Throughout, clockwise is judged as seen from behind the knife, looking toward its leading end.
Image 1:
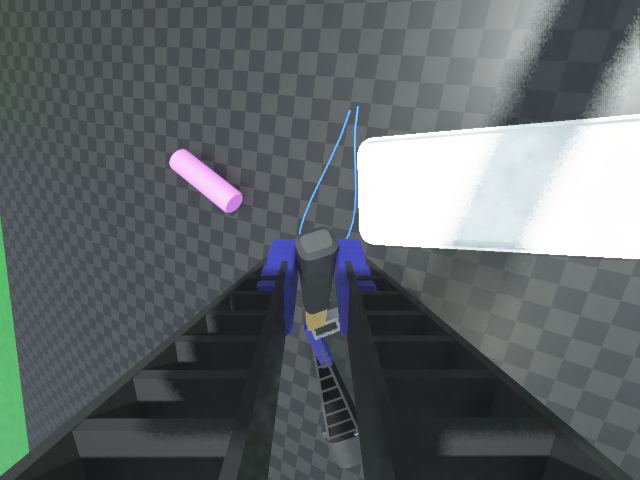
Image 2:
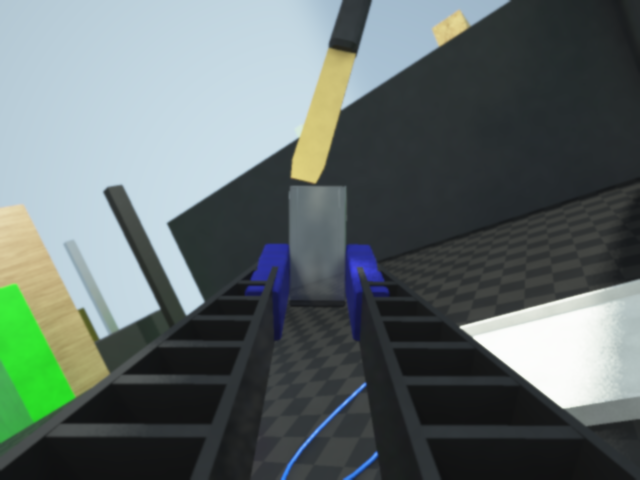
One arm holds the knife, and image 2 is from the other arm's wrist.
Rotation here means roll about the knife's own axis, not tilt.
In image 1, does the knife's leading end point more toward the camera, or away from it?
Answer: Away

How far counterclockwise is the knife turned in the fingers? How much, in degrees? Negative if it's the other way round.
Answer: +19.5
